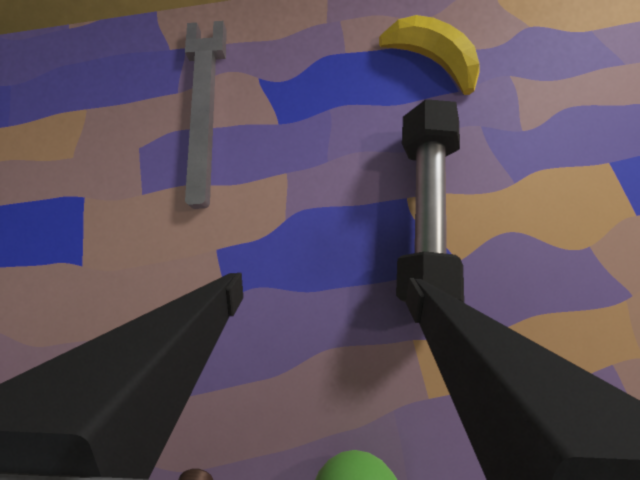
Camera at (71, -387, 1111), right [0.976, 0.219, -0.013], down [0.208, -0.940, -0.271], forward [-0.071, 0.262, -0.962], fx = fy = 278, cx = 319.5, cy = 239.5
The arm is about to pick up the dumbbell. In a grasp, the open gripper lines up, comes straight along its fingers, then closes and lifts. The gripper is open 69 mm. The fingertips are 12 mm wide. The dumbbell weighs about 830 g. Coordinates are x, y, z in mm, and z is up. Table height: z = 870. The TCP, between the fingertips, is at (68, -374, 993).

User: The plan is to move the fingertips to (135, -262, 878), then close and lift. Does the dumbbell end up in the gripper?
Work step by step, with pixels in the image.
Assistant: Open fingertips: (384, 194) and (460, 196)
Their height above the table: 8 mm
Way in: clear.
The fingers overlap it by 36 mm from their tips.
Width at the pads: 23 mm
Once gripped, the pads press on it about 5° from head-on.
Weight: about 830 g
Center of mass: (430, 200)
The pads can hold that.
Answer: Yes.

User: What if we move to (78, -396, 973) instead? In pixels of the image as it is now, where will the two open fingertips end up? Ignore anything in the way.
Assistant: (260, 338) and (409, 344)

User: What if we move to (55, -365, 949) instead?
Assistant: (245, 273) and (363, 276)
